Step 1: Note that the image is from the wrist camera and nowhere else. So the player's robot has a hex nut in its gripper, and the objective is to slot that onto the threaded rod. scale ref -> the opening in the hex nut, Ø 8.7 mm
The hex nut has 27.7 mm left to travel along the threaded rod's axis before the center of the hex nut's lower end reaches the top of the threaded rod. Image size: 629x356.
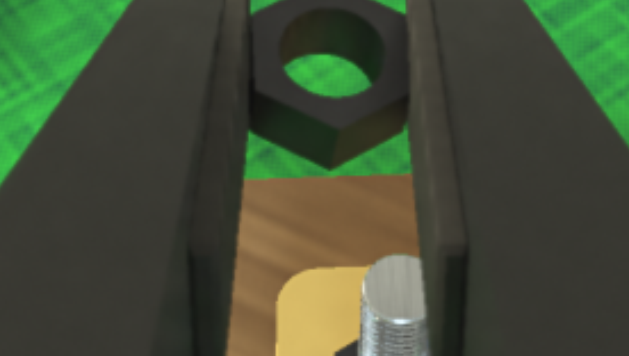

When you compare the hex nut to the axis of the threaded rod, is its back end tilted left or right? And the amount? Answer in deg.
6° right
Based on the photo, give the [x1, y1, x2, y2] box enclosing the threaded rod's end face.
[362, 253, 440, 322]
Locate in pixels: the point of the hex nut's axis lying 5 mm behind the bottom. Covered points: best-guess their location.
(330, 63)
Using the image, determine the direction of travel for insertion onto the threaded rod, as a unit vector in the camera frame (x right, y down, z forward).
[0.00, 0.60, 0.80]
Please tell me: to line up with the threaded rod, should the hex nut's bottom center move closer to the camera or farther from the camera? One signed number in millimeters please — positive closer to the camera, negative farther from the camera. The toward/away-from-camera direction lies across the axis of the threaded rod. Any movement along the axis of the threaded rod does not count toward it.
2.7
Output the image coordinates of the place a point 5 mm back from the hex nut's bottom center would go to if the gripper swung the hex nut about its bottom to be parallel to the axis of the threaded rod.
(323, 60)
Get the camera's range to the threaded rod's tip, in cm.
14.4 cm
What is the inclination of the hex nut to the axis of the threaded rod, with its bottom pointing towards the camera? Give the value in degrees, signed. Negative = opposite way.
-3
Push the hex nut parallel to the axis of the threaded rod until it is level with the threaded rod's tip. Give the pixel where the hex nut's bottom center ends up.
(324, 260)
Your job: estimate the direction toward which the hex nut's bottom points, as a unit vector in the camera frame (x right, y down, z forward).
[-0.11, 0.55, 0.83]
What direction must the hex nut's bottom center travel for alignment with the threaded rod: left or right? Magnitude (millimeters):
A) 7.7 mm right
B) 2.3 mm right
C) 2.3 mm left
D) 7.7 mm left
A
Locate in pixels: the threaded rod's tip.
(401, 287)
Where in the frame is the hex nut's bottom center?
(323, 96)
